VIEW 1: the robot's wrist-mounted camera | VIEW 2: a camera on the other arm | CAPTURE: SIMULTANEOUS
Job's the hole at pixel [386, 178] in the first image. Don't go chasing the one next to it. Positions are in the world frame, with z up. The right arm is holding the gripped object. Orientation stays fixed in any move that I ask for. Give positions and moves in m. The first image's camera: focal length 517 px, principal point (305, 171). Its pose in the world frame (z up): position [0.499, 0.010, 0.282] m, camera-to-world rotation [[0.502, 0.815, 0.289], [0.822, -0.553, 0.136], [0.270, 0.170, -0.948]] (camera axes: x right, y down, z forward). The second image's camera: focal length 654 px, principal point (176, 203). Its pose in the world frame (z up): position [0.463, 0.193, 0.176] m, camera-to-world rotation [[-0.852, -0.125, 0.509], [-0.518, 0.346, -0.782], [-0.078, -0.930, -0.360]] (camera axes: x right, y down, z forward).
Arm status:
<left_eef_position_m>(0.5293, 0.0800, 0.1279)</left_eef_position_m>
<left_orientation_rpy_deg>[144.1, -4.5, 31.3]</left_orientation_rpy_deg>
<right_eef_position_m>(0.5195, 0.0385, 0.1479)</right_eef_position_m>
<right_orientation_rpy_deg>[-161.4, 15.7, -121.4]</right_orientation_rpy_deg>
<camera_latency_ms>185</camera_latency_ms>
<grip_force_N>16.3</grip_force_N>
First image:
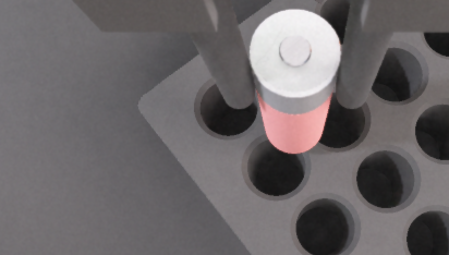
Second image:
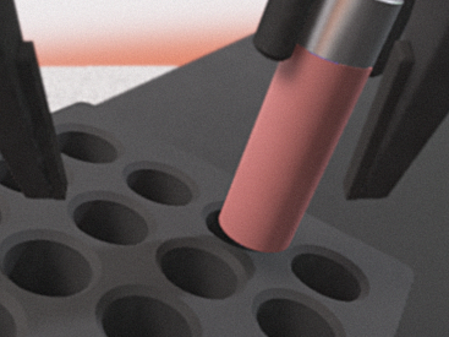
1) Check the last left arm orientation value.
[144.1, -4.5, 31.3]
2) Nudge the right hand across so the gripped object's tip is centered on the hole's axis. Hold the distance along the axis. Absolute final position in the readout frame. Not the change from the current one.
(0.5510, 0.0567, 0.1621)
